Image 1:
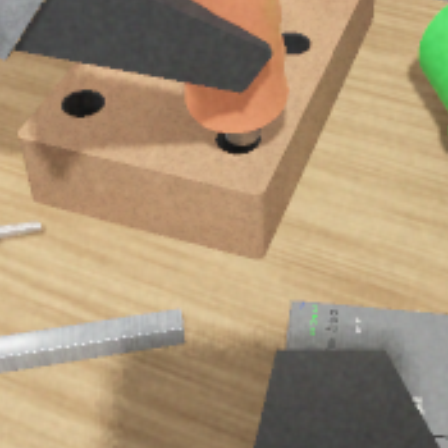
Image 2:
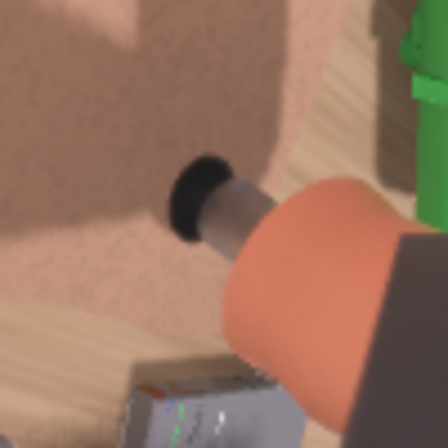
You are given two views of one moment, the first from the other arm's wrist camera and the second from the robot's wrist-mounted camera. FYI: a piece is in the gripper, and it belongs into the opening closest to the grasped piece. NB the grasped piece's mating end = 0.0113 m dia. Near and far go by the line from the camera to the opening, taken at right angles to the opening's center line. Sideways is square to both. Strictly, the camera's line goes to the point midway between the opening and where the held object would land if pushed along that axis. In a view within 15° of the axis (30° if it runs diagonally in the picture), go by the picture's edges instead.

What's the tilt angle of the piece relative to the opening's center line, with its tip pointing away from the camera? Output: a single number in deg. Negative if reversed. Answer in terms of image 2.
0.6
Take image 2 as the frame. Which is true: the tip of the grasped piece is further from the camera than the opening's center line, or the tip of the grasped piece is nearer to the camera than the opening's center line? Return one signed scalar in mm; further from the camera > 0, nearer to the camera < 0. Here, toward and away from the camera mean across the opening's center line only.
2
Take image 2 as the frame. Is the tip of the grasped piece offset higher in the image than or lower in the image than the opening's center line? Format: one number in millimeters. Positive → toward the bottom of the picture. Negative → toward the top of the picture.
0
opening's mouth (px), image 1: (238, 139)
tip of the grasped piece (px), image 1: (243, 131)
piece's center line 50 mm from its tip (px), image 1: (225, 15)
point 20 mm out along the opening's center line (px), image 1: (236, 88)
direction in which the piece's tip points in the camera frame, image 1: [0.07, 0.62, 0.78]
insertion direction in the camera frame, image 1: [-0.01, 0.76, 0.65]
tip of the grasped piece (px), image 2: (227, 211)
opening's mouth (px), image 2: (202, 199)
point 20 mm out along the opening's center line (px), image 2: (300, 238)
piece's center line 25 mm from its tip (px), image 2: (338, 296)
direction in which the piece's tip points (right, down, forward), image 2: [-0.70, -0.36, 0.61]
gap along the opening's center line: 4 mm
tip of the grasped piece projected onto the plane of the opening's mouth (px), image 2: (209, 204)
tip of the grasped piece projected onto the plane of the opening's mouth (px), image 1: (243, 141)
